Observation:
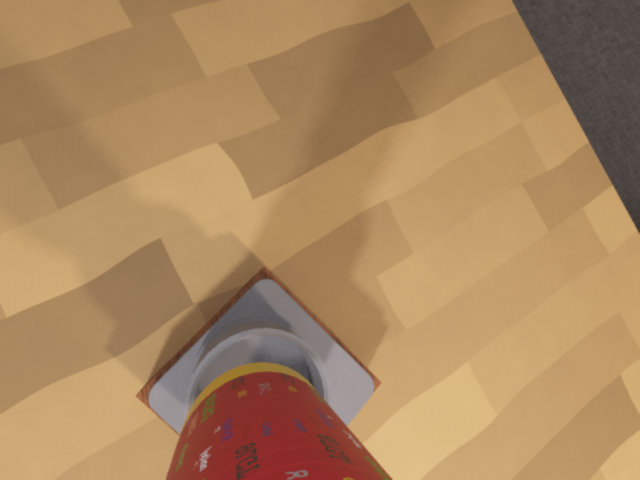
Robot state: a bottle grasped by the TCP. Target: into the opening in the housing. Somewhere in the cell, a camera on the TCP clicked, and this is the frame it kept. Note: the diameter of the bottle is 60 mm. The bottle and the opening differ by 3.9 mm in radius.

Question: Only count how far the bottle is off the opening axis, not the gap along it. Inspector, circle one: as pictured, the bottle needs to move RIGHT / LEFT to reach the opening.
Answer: Right
